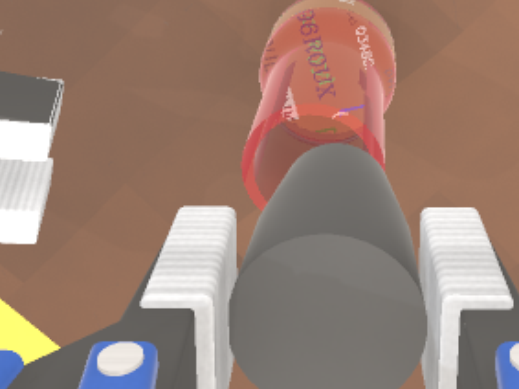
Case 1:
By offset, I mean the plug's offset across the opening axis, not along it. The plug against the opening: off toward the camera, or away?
toward the camera

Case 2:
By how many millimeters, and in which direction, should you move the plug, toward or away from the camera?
10 mm away from the camera

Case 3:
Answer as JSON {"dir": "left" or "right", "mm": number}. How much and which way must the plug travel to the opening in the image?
{"dir": "left", "mm": 5}

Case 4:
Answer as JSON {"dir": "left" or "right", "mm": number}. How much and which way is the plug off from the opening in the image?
{"dir": "right", "mm": 5}

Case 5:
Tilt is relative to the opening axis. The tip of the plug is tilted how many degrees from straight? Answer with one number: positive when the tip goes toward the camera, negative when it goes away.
-4°

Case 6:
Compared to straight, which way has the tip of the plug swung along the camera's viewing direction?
Away from the camera

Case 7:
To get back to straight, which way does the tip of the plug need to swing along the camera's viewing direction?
Toward the camera
